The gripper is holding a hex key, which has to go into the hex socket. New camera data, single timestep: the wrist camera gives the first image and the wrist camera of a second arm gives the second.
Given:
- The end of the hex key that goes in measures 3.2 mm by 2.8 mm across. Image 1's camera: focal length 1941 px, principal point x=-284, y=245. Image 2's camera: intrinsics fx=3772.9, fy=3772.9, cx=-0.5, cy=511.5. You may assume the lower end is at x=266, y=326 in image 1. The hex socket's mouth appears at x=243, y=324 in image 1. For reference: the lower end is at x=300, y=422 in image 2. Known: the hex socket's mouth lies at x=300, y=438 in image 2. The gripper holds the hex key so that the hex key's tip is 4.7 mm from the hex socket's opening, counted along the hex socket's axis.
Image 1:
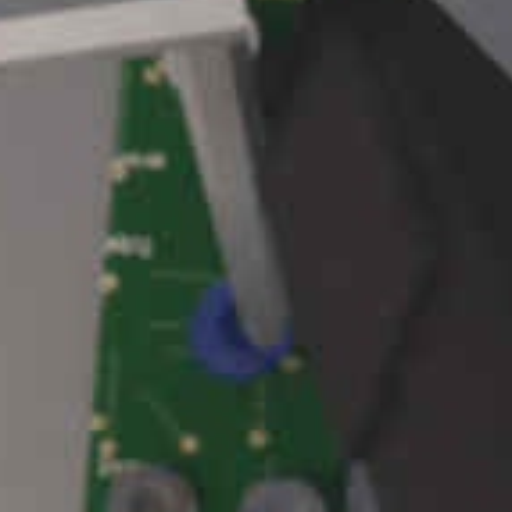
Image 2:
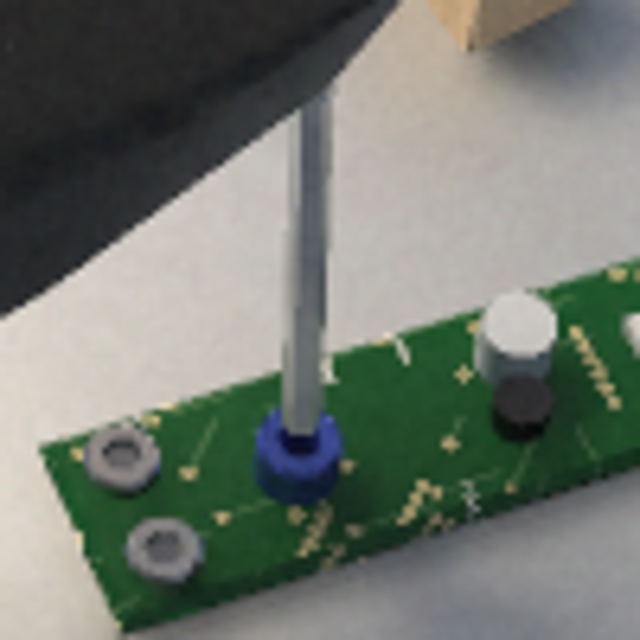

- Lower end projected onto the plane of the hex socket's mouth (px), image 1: x=257, y=337
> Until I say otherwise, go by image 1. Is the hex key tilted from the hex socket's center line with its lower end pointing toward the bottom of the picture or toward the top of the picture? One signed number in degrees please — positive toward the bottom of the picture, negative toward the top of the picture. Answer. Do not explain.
1
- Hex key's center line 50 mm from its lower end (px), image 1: x=223, y=115
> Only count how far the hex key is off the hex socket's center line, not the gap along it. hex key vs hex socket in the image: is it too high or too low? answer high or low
low
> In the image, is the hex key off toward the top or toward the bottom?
Bottom
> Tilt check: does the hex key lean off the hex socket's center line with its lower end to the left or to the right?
Right
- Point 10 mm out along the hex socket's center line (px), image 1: x=260, y=298
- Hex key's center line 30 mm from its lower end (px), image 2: x=310, y=161
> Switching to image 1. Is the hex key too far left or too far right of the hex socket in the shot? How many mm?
Right, 1 mm
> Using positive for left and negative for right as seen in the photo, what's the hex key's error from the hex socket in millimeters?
-1 mm
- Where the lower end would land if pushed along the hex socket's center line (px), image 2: x=296, y=452
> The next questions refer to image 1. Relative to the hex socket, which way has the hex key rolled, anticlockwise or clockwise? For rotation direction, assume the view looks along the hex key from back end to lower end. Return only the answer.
Anticlockwise
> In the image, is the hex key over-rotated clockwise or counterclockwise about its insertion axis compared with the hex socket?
counterclockwise
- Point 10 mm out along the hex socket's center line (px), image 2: x=310, y=373
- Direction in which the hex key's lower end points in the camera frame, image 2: [0.04, 0.63, 0.78]
